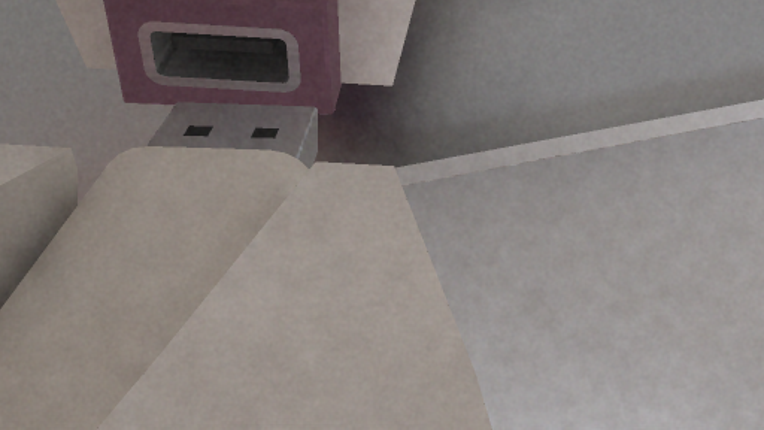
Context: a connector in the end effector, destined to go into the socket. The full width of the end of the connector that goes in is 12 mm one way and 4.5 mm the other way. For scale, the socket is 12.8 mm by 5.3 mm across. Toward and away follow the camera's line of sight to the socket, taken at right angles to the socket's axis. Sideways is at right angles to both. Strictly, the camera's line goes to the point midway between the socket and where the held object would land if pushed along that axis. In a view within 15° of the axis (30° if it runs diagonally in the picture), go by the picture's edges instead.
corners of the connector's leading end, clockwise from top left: [175, 100], [317, 105], [318, 152], [178, 148]
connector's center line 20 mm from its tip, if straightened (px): [177, 308]
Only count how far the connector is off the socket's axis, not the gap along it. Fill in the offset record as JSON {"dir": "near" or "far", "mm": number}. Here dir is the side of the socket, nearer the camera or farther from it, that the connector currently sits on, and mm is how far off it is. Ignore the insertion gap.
{"dir": "near", "mm": 2.8}
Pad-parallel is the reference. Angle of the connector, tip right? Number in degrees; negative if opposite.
-2.6
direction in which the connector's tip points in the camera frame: [-0.06, -0.34, 0.94]
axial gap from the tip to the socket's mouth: 10.8 mm
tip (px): [248, 126]
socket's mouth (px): [220, 57]
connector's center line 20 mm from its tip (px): [184, 253]
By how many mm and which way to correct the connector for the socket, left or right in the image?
4.6 mm left
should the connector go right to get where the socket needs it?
no
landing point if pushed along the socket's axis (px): [276, 54]
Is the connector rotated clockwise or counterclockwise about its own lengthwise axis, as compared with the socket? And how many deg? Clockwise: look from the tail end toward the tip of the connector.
0.0°
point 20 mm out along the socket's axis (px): [152, 204]
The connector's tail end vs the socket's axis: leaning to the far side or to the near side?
near side
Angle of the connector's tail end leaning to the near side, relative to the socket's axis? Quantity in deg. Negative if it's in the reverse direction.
14.2
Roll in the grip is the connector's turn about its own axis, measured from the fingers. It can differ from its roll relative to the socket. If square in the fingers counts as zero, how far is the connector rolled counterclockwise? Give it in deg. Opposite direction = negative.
0.3
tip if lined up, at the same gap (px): [187, 130]
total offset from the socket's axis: 5.4 mm
